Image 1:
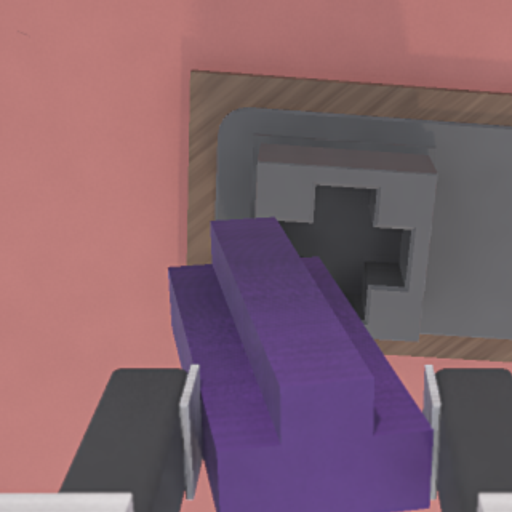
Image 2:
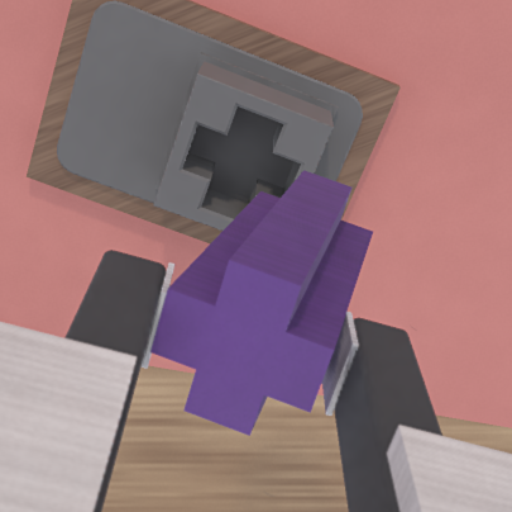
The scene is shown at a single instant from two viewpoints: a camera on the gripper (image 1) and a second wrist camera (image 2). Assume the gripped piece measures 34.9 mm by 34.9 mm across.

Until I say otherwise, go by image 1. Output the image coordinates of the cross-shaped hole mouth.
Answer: (341, 255)
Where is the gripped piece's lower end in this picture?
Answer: (245, 292)
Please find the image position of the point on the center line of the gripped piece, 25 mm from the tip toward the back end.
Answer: (262, 332)
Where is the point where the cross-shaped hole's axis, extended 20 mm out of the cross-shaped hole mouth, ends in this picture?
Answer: (343, 278)
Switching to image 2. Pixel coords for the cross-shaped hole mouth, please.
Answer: (241, 167)
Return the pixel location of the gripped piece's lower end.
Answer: (309, 234)
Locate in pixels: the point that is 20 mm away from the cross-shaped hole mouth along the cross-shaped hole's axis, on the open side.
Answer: (238, 185)
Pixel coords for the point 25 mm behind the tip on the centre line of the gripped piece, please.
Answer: (294, 258)
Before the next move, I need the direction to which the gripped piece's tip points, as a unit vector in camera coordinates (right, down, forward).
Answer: [0.20, -0.36, 0.91]
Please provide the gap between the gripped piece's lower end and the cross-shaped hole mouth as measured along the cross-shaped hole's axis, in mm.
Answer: 37.8 mm
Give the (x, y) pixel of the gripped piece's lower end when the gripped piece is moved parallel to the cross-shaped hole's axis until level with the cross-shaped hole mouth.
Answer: (306, 195)
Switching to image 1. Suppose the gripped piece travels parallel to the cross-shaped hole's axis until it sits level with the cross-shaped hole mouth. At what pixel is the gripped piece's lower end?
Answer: (252, 246)
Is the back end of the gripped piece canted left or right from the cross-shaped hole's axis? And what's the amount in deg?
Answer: right, 11°
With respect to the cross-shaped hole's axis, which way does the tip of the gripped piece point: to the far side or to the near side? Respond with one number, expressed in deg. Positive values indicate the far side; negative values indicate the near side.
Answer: -1
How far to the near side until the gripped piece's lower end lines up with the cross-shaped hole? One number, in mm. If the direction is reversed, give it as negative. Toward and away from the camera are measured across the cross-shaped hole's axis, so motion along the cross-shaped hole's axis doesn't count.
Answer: -1.9
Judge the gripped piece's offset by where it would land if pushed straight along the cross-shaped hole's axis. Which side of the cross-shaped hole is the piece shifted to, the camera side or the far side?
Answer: The camera side, 1.9 mm.
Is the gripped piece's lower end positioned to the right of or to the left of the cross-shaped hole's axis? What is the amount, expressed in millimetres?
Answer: left, 23.5 mm
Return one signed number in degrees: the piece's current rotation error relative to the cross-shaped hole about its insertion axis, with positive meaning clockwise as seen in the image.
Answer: -4
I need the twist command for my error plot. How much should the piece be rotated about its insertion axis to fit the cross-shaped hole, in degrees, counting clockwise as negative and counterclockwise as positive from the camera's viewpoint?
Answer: -4°
